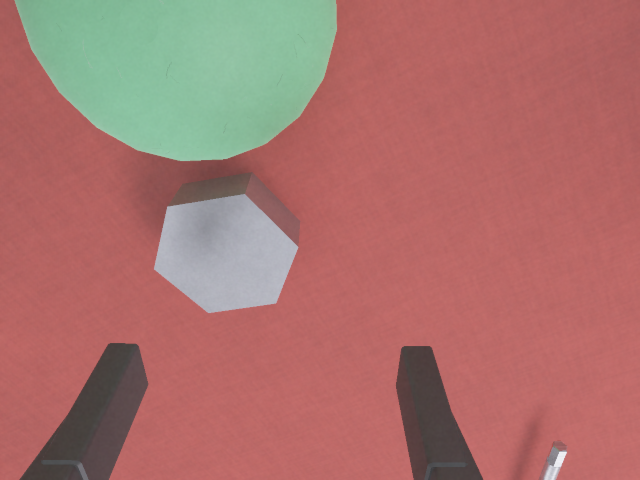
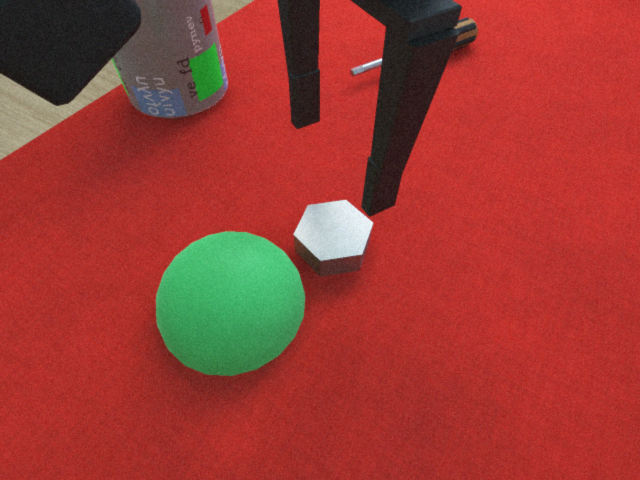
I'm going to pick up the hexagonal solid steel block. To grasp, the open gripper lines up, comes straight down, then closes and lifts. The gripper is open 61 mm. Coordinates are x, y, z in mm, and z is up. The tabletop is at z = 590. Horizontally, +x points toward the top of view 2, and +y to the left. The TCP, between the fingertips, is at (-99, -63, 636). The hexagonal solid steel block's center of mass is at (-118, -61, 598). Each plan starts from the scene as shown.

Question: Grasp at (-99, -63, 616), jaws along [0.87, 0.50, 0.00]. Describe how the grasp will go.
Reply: The fingers miss it, and close on air.

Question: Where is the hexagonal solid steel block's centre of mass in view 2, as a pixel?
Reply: (333, 237)

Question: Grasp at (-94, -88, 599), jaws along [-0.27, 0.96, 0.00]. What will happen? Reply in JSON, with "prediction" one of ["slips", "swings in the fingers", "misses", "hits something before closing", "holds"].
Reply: {"prediction": "hits something before closing"}

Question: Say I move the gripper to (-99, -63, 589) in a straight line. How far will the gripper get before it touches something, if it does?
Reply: About 31 mm

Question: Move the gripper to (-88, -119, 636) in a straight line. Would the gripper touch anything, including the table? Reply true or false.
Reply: false

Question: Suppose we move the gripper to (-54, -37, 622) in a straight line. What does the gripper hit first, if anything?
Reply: Nothing

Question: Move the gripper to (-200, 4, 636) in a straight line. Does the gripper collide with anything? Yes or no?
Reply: No
